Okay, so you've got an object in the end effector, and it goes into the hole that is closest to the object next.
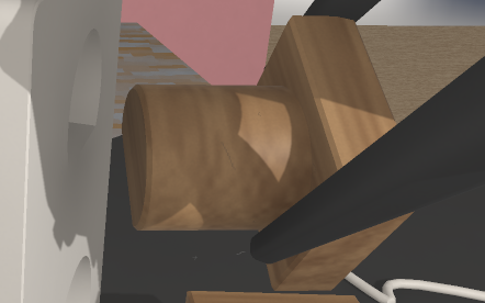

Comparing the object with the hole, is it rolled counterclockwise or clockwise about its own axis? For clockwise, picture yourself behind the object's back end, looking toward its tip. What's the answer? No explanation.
Counterclockwise

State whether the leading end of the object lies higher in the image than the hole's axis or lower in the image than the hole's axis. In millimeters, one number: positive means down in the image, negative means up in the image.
12.5

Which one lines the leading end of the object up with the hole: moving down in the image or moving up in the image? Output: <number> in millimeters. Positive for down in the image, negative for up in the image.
-12.5

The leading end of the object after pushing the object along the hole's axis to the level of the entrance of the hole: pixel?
(79, 148)

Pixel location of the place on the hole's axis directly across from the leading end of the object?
(138, 111)

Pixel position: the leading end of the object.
(132, 156)

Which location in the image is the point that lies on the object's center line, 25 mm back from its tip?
(221, 156)

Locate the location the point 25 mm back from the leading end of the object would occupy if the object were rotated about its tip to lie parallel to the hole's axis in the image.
(225, 170)

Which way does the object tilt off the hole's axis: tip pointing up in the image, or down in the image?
Down

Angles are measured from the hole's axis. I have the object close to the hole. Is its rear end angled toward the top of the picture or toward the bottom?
Top

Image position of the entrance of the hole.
(86, 104)

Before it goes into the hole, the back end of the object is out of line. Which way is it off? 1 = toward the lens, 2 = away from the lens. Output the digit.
2

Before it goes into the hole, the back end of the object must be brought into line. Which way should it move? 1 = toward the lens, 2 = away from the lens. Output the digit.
1

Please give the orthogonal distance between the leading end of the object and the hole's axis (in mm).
12.5
